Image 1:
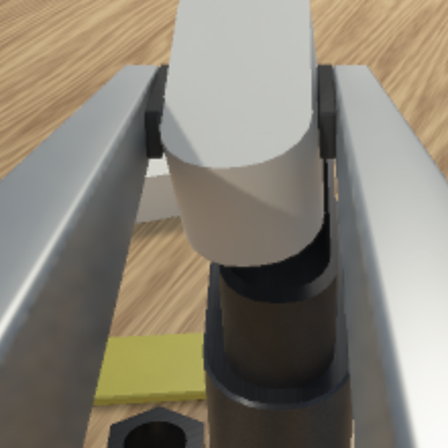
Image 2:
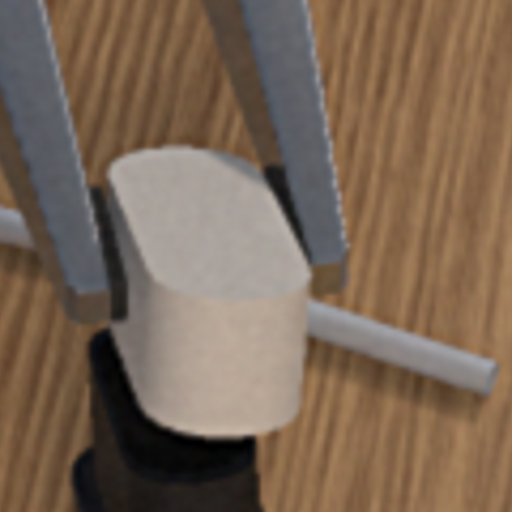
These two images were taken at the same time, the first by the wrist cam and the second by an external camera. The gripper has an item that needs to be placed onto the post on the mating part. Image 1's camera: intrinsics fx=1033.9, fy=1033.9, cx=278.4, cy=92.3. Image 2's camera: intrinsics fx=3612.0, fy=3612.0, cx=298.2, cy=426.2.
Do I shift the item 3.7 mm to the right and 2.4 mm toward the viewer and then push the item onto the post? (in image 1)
Not yet. Swing the item's rear end 6° to the right and 2° away from the viewer, pivoting on its leading end. Then make that move, and guide it straight on.
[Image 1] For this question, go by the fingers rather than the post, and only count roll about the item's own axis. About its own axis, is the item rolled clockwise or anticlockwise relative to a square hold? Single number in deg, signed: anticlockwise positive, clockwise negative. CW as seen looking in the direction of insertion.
0
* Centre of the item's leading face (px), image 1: (256, 152)
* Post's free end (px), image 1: (279, 196)
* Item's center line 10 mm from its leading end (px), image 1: (248, 105)
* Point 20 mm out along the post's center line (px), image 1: (278, 100)
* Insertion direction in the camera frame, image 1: [0.01, 0.80, 0.60]
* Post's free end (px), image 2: (170, 397)
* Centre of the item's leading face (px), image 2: (198, 353)
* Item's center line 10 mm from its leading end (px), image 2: (202, 287)
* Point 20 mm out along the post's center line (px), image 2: (164, 269)
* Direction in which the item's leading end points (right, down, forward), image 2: [-0.07, 0.89, 0.46]
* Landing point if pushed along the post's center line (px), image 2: (200, 402)
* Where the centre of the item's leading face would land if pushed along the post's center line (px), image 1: (257, 187)
